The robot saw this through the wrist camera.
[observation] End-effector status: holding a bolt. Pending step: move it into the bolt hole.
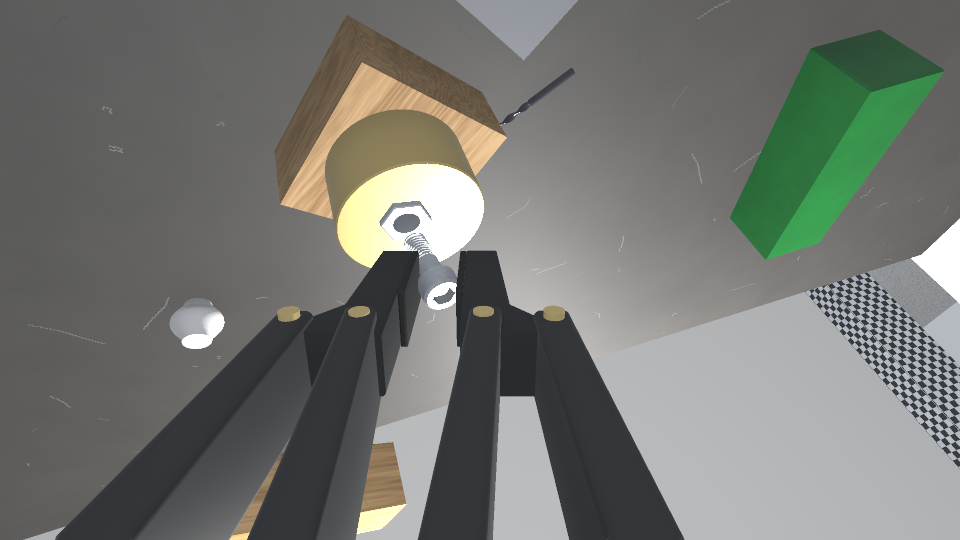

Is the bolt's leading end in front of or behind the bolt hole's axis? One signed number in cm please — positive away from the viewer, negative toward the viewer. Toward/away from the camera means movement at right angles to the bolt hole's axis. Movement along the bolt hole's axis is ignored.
-0.06
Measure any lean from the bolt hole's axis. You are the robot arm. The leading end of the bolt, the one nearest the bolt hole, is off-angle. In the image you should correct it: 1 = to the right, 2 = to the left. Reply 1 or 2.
1
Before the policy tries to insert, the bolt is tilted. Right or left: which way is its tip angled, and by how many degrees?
Left, 7 degrees
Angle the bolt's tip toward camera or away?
toward
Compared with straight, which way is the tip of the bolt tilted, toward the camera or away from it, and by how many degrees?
Away from the camera, 8°
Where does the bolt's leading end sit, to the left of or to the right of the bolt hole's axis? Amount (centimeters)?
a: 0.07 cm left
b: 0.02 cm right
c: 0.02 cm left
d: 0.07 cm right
d
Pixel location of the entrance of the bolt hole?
(406, 223)
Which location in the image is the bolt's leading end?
(414, 241)
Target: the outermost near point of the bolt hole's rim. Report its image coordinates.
(403, 214)
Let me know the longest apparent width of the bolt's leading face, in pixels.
23 px
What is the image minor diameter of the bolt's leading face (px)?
17 px
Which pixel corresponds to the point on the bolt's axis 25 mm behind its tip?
(440, 289)
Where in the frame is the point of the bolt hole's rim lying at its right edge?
(419, 219)
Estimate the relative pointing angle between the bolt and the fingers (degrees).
32°
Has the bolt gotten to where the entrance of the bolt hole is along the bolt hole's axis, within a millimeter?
no
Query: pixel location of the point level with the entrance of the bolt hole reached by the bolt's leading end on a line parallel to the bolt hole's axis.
(408, 221)
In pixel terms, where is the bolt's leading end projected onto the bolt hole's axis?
(412, 243)
